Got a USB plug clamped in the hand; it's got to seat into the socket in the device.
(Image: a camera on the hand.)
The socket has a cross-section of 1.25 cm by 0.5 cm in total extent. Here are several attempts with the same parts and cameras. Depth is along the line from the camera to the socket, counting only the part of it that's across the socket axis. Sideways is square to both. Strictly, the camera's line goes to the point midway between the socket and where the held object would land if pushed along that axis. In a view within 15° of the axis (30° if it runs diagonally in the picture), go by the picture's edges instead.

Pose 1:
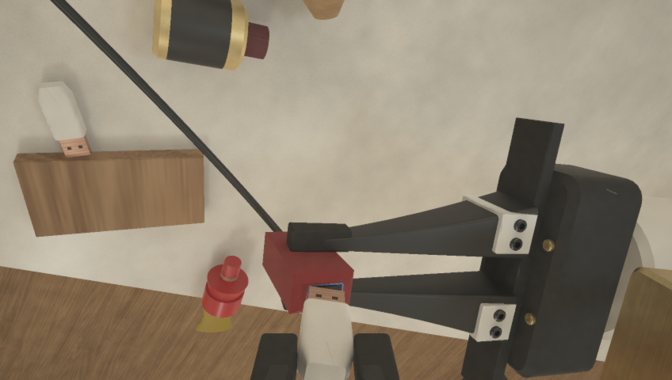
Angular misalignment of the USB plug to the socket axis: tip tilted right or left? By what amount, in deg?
17.7° right

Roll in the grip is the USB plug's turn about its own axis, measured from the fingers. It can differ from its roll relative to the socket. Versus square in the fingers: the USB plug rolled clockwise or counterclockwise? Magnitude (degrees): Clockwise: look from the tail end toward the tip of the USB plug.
9.3° clockwise

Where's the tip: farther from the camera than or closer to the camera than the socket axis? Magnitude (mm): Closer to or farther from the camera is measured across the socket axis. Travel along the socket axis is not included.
1.7 mm closer
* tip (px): (325, 294)
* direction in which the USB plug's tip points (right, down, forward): [-0.02, -0.26, 0.96]

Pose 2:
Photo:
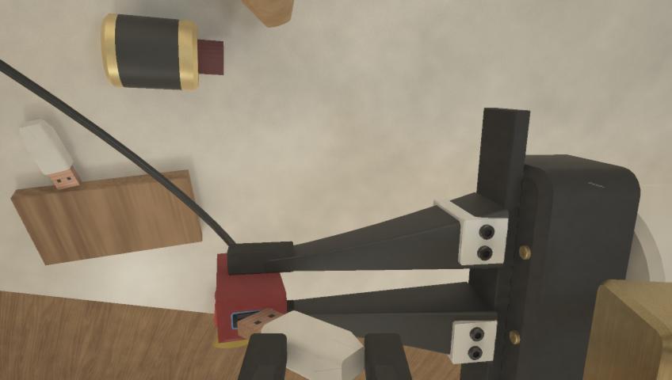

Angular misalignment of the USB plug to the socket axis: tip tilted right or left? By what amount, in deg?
34.9° left

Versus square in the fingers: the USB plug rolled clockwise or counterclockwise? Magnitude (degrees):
4.1° counterclockwise

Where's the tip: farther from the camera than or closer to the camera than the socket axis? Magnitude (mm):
1.8 mm closer
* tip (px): (253, 320)
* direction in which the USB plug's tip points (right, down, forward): [-0.76, -0.08, 0.65]
